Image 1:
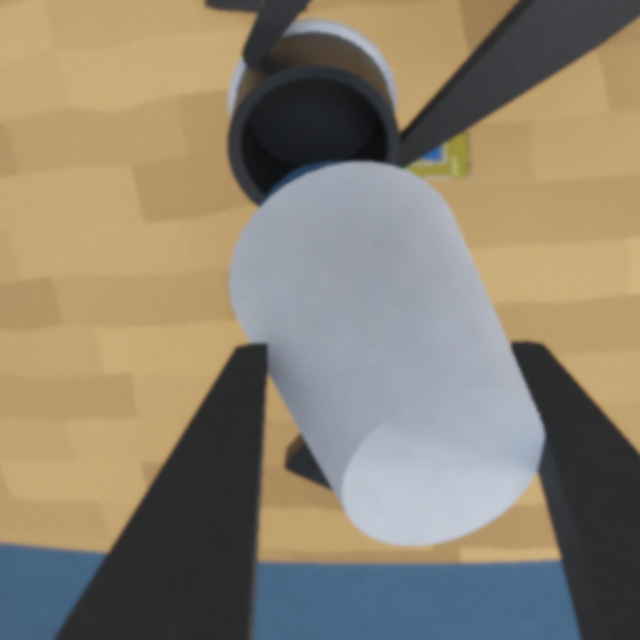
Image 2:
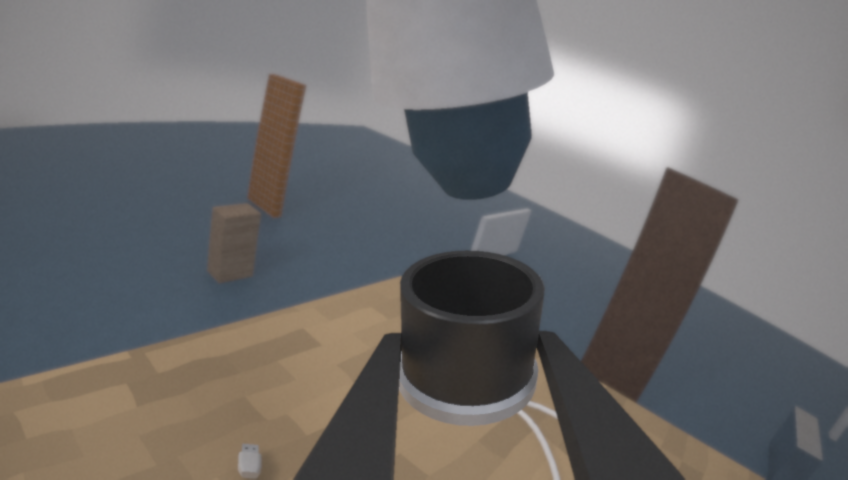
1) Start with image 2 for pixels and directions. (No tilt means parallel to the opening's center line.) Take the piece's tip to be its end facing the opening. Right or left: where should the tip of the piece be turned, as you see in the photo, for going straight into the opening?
left
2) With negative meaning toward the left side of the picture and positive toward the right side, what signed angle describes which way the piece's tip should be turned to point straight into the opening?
-9°
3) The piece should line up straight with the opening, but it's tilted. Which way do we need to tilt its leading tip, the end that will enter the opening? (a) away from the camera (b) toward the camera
b
